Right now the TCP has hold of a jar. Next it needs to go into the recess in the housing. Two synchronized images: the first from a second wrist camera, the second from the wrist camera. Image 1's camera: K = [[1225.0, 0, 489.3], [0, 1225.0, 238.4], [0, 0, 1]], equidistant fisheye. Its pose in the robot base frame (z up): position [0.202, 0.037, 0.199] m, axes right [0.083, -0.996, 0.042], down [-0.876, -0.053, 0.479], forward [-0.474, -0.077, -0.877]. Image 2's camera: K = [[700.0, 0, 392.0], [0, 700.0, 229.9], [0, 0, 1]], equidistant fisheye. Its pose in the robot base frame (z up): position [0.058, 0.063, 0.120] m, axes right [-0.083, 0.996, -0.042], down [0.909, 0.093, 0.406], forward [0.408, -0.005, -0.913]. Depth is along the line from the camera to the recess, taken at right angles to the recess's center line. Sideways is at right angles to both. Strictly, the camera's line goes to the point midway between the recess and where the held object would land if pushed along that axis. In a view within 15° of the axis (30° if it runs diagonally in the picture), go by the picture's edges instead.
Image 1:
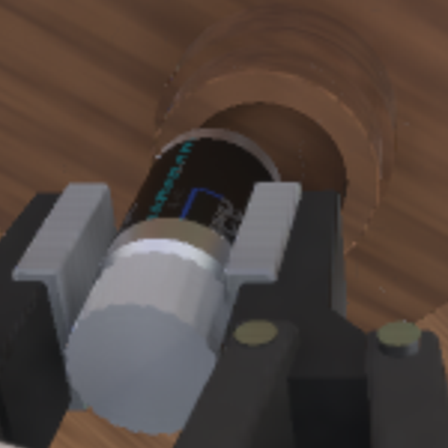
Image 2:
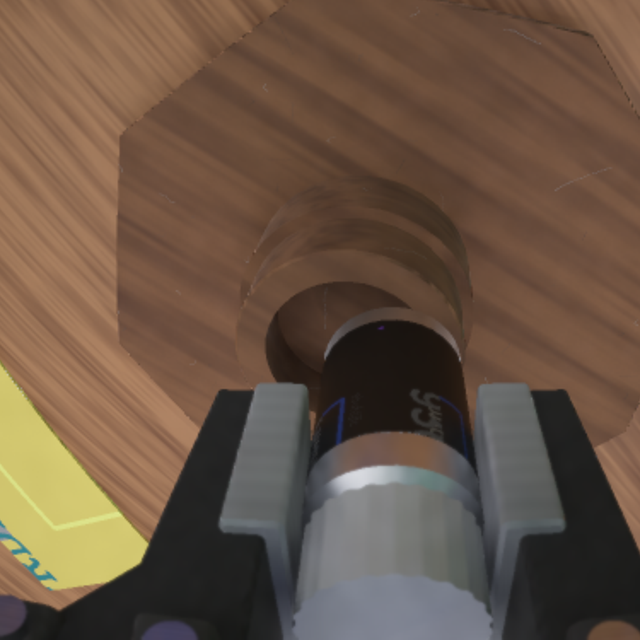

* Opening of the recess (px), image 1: x=263, y=180
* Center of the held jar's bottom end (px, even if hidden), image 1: x=218, y=183
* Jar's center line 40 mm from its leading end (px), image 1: x=158, y=328
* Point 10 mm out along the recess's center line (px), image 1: x=254, y=210
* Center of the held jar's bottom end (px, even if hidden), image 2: x=392, y=358
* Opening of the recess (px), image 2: x=348, y=355
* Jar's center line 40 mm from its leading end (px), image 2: x=392, y=563
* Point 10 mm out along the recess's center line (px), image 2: x=341, y=395
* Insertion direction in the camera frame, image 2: [0.04, -0.41, 0.91]
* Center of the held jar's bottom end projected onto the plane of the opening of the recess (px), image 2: x=392, y=357
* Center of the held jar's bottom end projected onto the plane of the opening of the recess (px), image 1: x=219, y=181
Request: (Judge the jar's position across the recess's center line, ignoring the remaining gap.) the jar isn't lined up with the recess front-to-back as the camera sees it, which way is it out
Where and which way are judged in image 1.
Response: back, away from the camera
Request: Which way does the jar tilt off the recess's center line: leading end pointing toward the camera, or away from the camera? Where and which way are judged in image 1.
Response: Toward
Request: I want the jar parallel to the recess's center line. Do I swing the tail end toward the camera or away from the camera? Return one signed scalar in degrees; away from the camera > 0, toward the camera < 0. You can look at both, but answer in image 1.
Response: -2
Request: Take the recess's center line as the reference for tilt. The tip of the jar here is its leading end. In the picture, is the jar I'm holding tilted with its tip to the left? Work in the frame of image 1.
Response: No
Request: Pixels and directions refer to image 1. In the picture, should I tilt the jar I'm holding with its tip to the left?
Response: Yes
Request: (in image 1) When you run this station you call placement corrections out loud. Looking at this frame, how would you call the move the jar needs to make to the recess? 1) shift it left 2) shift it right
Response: 2
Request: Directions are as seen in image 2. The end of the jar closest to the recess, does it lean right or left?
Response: It leans left.
